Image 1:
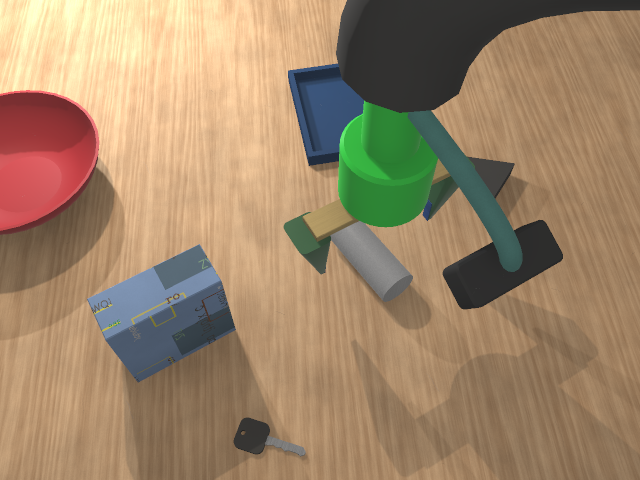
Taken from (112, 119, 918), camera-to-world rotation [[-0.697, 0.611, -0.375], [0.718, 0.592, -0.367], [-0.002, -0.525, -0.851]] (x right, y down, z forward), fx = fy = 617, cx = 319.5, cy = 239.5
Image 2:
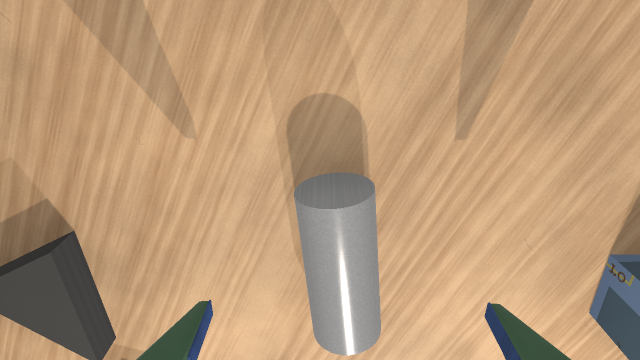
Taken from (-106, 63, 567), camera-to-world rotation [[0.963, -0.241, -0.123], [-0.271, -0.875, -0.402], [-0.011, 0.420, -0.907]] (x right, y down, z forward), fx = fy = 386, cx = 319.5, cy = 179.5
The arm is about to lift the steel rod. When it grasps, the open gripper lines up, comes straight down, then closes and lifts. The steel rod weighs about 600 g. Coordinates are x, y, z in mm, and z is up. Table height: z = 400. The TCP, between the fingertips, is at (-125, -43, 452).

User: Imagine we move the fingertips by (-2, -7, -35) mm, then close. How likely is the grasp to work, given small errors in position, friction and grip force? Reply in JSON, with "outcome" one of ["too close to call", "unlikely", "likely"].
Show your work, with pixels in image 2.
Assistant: Open fingertips: (233, 266) and (455, 268)
Their height above the table: 17 mm
Way in: clear.
The fingers overlap it by 18 mm from their tips.
Width at the pads: 35 mm
Once gripped, the pads press on it about 5° from head-on.
Weight: about 600 g
Center of mass: (341, 264), 2 mm horizontally from the middle of where it's gripped
The pads can hold that.
Answer: {"outcome": "likely"}
